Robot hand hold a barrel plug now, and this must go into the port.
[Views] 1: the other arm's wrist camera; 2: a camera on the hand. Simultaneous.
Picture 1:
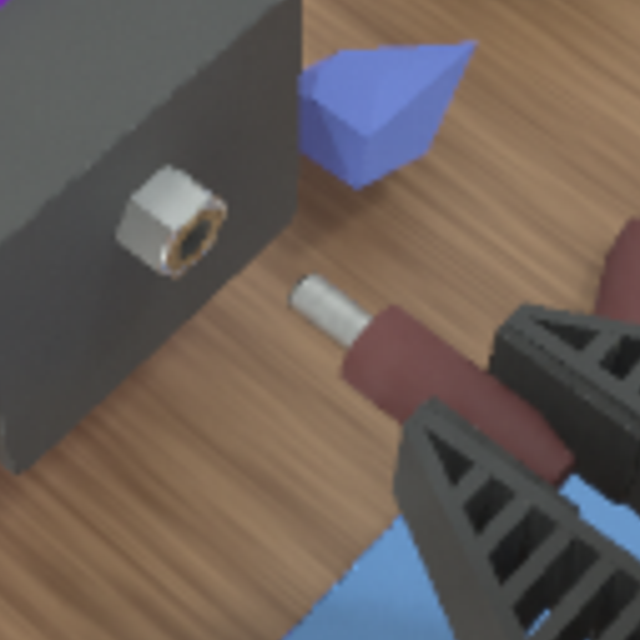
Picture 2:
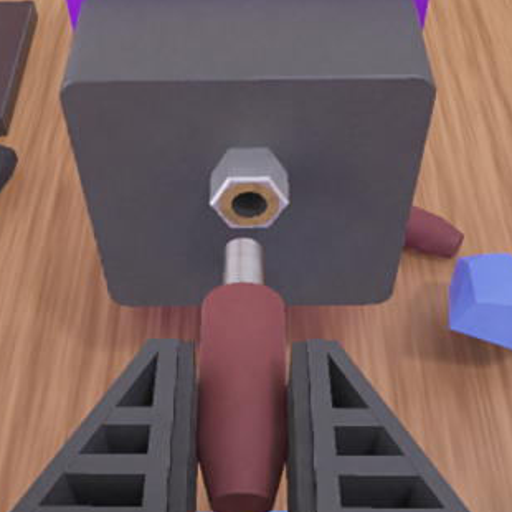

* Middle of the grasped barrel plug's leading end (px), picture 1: (298, 288)
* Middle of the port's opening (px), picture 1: (194, 239)
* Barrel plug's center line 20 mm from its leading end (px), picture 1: (429, 388)
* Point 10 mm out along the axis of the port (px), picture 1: (254, 285)
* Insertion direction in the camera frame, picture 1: [-0.72, -0.57, 0.39]
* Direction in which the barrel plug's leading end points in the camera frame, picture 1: [-0.72, -0.57, 0.39]
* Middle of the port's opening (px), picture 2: (249, 204)
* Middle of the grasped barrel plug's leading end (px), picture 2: (243, 247)
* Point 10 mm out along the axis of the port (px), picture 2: (249, 249)
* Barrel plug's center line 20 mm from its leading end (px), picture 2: (242, 365)
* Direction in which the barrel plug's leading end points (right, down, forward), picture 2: [0.00, -0.80, 0.60]
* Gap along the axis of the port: 17.7 mm
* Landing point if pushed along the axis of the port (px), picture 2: (244, 164)
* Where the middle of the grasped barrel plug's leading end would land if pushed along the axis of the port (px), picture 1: (188, 204)

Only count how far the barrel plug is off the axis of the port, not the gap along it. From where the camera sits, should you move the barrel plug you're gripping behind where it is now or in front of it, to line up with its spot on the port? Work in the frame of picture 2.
Behind

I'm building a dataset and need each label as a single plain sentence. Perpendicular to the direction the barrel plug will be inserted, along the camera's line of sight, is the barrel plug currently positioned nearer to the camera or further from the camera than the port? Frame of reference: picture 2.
It is positioned nearer to the camera.

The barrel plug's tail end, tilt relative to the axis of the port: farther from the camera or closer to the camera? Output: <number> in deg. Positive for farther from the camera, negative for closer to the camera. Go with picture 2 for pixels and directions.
0

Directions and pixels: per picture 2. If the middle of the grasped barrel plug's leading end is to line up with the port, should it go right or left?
Right

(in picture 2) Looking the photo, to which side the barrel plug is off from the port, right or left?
Left
